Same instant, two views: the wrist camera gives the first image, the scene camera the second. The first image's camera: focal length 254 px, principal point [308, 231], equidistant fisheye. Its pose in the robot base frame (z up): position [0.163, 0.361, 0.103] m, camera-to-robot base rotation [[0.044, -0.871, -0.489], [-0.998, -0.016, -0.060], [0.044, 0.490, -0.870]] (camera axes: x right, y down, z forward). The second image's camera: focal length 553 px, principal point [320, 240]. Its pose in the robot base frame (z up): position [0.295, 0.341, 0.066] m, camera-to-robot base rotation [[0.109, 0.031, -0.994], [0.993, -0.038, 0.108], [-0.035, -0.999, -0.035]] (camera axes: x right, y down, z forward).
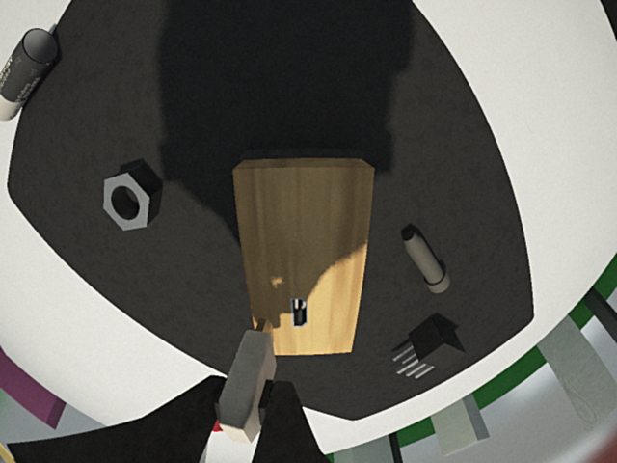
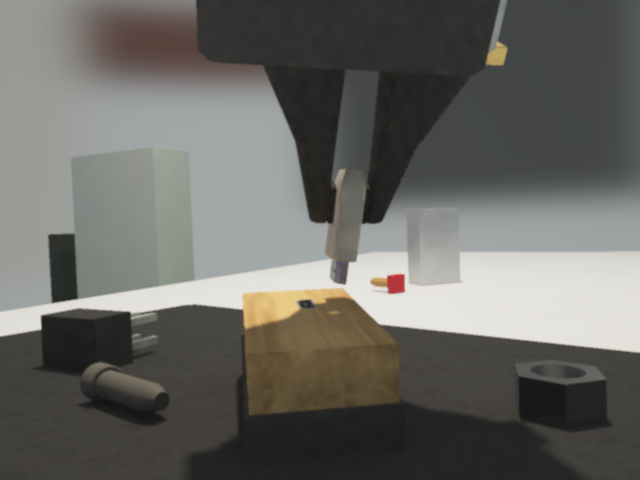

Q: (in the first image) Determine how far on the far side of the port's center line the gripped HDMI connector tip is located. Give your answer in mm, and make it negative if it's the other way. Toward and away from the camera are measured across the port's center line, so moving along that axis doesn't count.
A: 3.3
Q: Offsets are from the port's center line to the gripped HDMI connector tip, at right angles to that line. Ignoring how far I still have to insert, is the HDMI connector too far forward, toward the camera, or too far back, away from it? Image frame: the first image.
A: It's too far back.
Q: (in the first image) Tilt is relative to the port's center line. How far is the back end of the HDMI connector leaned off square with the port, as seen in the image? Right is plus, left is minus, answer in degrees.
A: -8°
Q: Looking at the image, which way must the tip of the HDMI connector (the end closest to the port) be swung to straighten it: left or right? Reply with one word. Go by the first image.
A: left
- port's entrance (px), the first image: [299, 313]
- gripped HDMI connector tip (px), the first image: [267, 331]
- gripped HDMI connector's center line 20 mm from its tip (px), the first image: [254, 373]
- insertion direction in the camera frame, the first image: [-0.04, -0.43, 0.90]
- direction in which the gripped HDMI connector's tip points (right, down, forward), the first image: [0.10, -0.43, 0.90]
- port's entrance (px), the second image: [306, 304]
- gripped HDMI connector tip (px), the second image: [337, 281]
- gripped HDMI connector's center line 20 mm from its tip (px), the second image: [343, 229]
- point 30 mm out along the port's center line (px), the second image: [303, 225]
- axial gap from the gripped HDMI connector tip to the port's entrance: 7.7 mm
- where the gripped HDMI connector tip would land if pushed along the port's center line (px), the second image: [337, 300]
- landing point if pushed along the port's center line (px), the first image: [269, 317]
